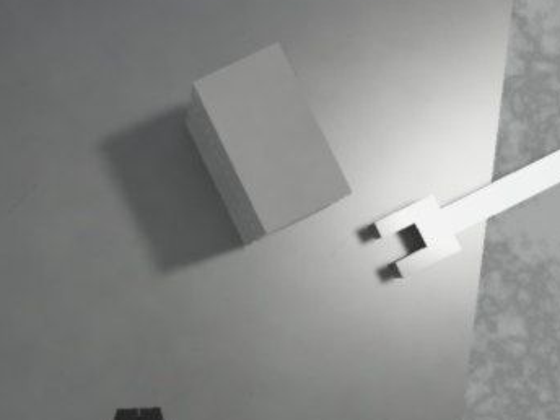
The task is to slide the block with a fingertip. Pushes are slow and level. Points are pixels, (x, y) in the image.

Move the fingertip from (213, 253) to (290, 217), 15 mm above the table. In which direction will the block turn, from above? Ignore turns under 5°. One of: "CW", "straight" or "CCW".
CCW
